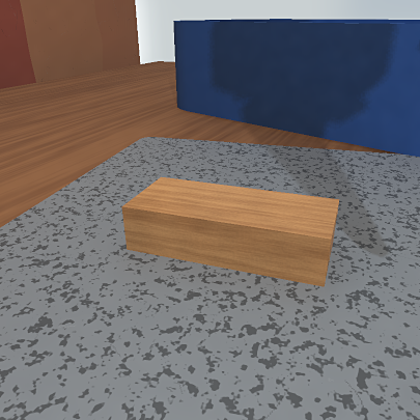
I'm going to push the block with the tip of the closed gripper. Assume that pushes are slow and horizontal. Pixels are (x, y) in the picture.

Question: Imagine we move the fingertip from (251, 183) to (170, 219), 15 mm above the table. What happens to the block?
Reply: It slides, and turns counterclockwise by about 40° (seen from above).
